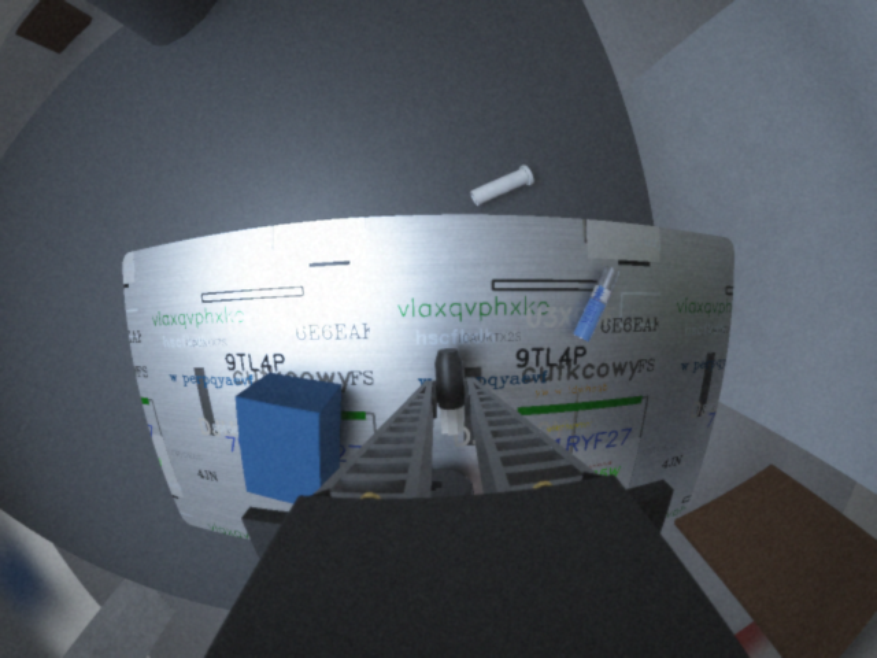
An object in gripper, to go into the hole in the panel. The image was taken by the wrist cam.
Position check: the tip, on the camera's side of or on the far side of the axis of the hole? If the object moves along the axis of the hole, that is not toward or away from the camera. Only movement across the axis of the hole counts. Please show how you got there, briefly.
Tip at (452, 430), hole at (431, 484)
Gap along the axis ≈ 32.6 mm
Pushed straight in, it lands at (454, 479)
Its miss has a component of 3.8 px away from the camera
Scale that way ≈ 1.0 px/mm
Offset = 3.8 / 1.0 = 3.8 mm
Answer: Far side
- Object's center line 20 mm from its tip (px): (450, 396)
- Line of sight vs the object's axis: 64°
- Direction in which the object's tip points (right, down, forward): [0.07, 0.98, 0.16]
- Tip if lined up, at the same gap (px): (427, 435)
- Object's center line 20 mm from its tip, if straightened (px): (451, 396)
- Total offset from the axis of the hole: 14.1 mm
